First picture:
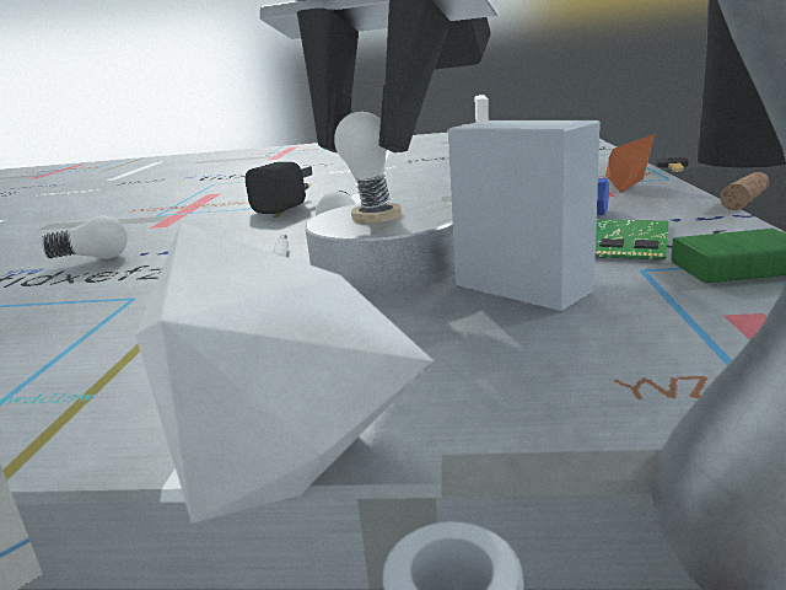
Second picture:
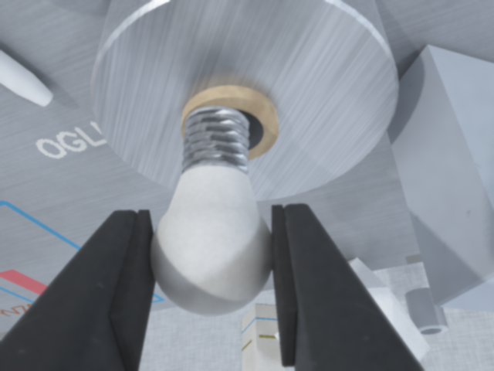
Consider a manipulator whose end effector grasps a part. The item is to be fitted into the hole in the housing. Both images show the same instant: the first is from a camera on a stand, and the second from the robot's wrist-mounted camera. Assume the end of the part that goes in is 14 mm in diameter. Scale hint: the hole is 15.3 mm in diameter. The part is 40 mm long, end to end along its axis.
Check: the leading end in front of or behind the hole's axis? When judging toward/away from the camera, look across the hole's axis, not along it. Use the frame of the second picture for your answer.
in front
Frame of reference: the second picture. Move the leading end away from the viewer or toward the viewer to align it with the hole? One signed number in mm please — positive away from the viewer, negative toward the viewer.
+5
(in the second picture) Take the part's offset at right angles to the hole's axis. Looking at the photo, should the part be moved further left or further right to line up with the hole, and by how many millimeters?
Further right, 3 mm
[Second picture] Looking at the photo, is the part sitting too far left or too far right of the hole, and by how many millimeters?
Too far left, 3 mm
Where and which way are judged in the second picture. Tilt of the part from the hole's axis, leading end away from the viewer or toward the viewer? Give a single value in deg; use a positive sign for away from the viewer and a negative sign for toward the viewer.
-11
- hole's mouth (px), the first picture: (375, 208)
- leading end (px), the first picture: (375, 202)
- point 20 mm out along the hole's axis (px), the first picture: (371, 162)
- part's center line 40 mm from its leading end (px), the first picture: (356, 114)
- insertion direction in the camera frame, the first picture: [0.09, 0.93, 0.36]
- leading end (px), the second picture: (216, 122)
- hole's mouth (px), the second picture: (230, 133)
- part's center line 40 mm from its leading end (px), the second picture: (210, 312)
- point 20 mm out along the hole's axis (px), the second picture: (230, 207)
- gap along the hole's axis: 1 mm
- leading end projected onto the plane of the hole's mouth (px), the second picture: (217, 117)
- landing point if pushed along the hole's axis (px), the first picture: (376, 205)
